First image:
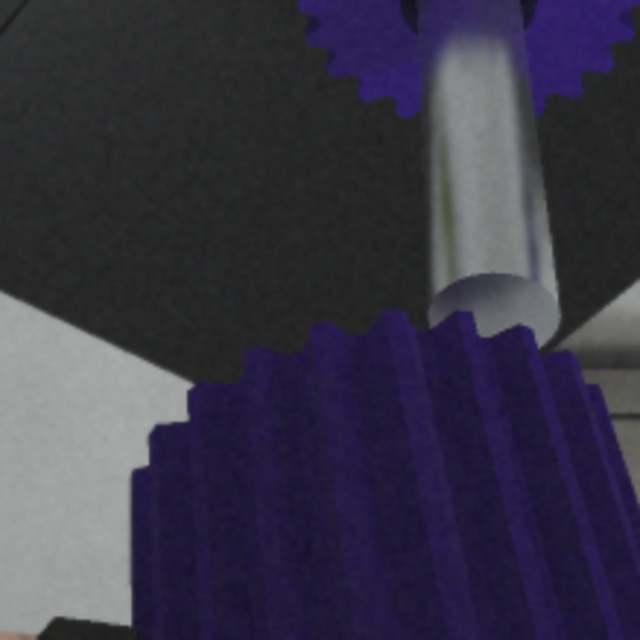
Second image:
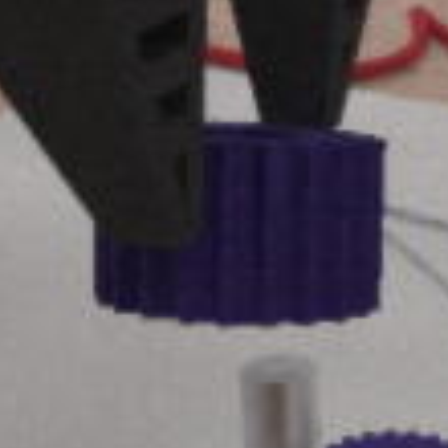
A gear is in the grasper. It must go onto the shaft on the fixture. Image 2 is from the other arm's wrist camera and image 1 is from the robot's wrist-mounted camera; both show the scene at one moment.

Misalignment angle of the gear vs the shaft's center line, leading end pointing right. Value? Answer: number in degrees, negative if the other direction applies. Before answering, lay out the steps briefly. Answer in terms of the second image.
Leading end at (240, 301)
10 mm back along its center line: (241, 189)
If it were straight, that would be at (232, 192)
The difference has a component of 8.8 px right
At about 11.62 px/mm, that's 8.8 / 11.62 = 0.8 mm
Its rear end leans asin(0.8 / 10) = 5° that way, so its leading end points left
Answer: -5
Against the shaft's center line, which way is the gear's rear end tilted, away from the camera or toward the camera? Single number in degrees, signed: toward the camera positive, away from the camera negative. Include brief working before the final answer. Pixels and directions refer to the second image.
If it were straight, the gear would be seen about 71° from end-on
It's seen about 80° from end-on
Its rear end leans 80 - 71 = 9° away from the camera, so its leading end points toward the camera
Answer: -9
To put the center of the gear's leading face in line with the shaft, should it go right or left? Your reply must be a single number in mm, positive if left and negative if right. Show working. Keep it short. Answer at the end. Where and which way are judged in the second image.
Leading end at (240, 301), shaft at (278, 368)
Gap along the axis ≈ 9.1 mm
Pushed straight on, it lands at (247, 395)
Its miss has a component of 32.6 px left
Scale that way ≈ 10.82 px/mm
Offset = 32.6 / 10.82 = 3.0 mm
Answer: -3.0
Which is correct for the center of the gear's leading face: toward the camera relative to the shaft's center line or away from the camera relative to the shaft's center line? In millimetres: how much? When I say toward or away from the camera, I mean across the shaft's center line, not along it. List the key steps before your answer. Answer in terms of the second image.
The second image: leading end at (240, 301), shaft at (278, 368)
The first image: leading end at (373, 473), shaft at (494, 317)
Let g be the gap along the axis, d the offset away from the second image's camera, and s the offset to the right in the second image
s ≈ -3.0 mm
In the second image it looks 6.2 mm out along the axis: 0.93 g + 0.36 d = 6.2
In the first image it looks -6.9 mm across the axis (right is positive): 0.93 d + 0.36 s = -6.9
Solving: g = 9.1 mm, d = -6.3 mm
Answer: Toward, 6.3 mm
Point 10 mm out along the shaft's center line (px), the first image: (508, 493)
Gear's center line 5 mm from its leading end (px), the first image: (390, 574)
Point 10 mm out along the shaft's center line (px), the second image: (272, 269)
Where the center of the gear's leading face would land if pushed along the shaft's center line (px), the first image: (373, 315)
